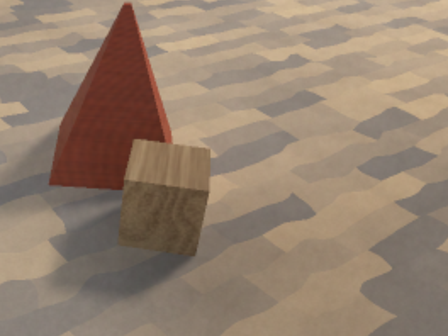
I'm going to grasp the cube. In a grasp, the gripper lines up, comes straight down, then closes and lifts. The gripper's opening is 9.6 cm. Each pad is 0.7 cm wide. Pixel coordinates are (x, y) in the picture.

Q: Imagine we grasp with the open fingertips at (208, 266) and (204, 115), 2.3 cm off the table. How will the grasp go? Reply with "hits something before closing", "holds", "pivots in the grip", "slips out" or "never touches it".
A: holds
